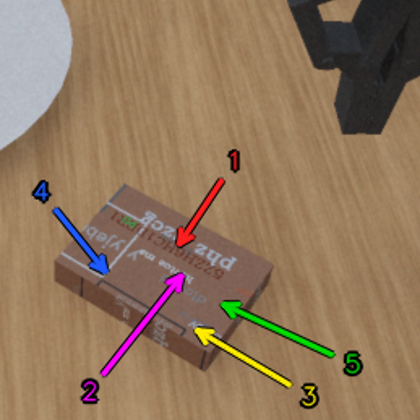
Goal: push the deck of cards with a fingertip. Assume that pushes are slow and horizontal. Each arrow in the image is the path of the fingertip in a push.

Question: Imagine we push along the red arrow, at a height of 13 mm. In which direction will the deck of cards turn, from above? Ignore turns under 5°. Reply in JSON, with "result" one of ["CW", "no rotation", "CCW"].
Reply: {"result": "no rotation"}
